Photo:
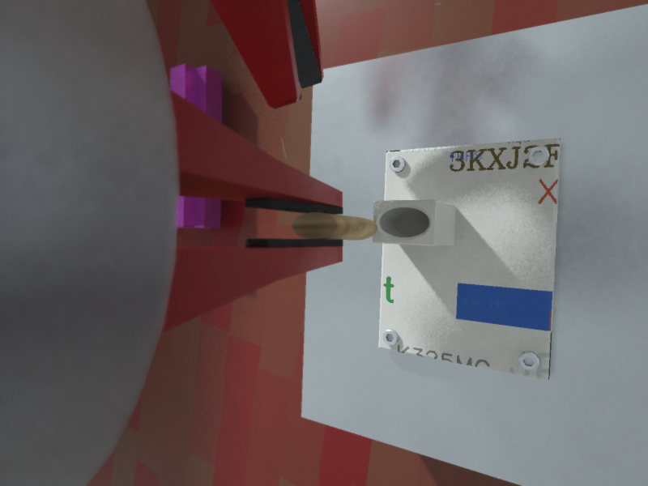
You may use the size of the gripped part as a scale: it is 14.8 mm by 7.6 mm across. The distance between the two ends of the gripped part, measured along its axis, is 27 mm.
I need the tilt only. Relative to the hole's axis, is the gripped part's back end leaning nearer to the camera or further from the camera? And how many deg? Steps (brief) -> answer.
Tip at x=356, y=228
20 mm back along its center line: x=327, y=226
If it were straight, that would be at x=325, y=226
The difference has a component of 1.8 px nearer to the camera
At about 2.89 px/mm, that's 1.8 / 2.89 = 0.6 mm
Its back end leans asin(0.6 / 20) = 2° that way, so its tip points further from the camera
Answer: 2° nearer
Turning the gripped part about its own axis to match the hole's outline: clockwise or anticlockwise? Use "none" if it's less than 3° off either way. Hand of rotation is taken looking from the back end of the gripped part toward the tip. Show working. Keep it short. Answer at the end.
Across its tip, its midline runs from x=356, y=240 to x=356, y=217
Matched to the hole, that would run from x=356, y=240 to x=357, y=217
So it's rolled about 2° anticlockwise
Answer: none
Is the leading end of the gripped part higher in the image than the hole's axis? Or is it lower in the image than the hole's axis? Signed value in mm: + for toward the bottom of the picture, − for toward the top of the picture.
3.3
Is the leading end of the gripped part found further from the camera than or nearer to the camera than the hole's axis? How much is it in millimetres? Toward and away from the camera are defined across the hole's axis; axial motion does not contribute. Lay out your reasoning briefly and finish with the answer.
Tip at x=356, y=228, hole at x=402, y=222
Gap along the axis ≈ 2.0 mm
Pushed straight in, it lands at x=359, y=228
Its miss has a component of 42.2 px further from the camera
Scale that way ≈ 2.8 px/mm
Offset = 42.2 / 2.8 = 15.1 mm
Answer: 15.1 mm further
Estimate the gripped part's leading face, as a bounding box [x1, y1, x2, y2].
[337, 217, 377, 240]
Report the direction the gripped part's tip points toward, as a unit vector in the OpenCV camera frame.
[0.51, 0.01, 0.86]
